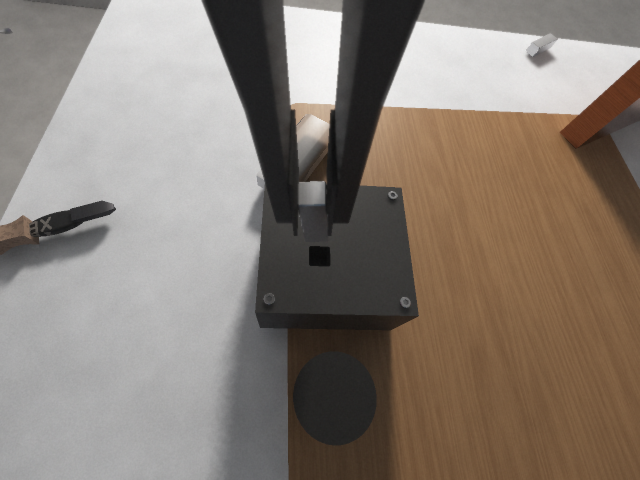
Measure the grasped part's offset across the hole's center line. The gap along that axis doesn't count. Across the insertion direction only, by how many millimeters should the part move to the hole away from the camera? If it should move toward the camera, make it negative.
+1.2 mm

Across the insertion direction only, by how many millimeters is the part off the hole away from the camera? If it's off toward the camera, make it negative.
-1.2 mm

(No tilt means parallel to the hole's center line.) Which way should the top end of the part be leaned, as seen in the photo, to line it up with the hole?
Right

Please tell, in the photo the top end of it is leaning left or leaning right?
left

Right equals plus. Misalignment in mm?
-3.8 mm
